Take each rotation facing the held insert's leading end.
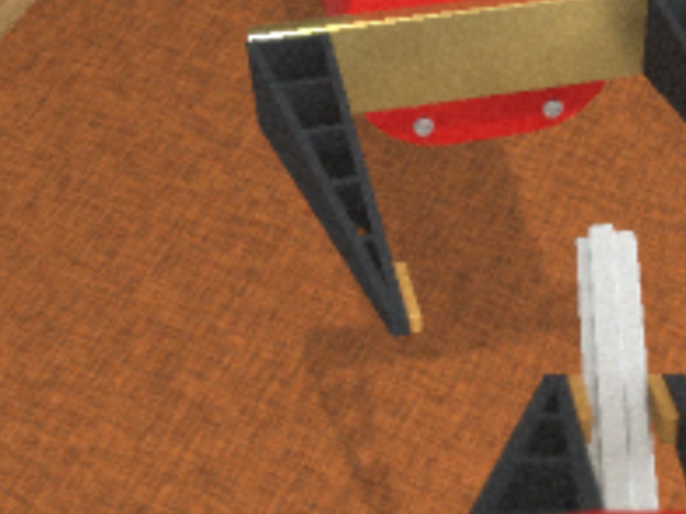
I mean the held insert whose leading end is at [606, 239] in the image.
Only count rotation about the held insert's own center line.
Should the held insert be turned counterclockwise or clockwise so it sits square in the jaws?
counterclockwise
